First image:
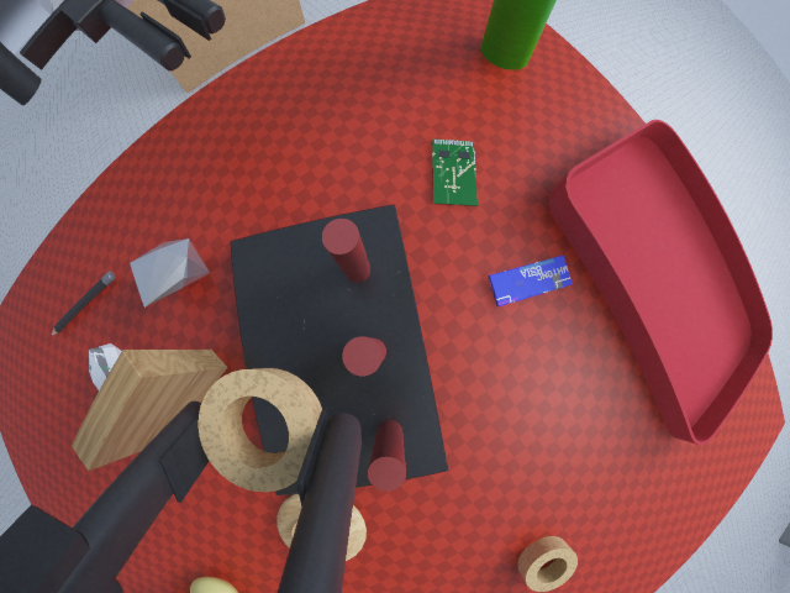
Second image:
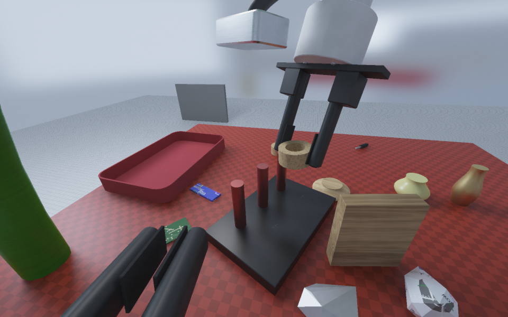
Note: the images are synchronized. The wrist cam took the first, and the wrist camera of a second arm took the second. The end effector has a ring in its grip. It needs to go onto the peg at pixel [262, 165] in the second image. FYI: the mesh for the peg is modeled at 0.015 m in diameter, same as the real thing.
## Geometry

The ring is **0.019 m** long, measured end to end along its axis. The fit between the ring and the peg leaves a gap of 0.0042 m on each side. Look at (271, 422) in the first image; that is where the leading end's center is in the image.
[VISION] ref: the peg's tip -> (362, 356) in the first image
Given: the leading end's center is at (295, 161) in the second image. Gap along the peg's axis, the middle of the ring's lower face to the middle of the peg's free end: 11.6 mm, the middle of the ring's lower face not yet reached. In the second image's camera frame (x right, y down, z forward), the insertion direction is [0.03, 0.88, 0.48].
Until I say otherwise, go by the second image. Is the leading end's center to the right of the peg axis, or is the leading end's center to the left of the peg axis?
Right

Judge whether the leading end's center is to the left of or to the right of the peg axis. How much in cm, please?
4.03 cm right

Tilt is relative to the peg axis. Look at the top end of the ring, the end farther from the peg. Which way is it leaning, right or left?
Left

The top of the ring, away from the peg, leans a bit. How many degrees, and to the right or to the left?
3.8° to the left

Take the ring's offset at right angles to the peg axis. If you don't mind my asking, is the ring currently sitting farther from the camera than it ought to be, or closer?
closer

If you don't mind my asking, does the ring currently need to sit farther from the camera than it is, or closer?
farther

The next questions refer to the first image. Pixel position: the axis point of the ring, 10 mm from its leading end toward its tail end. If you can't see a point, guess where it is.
(262, 427)

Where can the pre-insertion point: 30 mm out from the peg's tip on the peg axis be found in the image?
(352, 360)

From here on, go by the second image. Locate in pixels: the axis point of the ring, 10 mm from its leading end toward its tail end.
(295, 153)

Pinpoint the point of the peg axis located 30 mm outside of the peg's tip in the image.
(262, 144)

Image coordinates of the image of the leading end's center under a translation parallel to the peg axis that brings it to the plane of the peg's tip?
(294, 169)

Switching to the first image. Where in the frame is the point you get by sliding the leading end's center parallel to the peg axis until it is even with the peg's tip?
(281, 416)

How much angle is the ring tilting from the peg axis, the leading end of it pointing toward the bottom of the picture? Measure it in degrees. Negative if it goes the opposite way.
2.7

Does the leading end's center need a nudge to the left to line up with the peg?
No
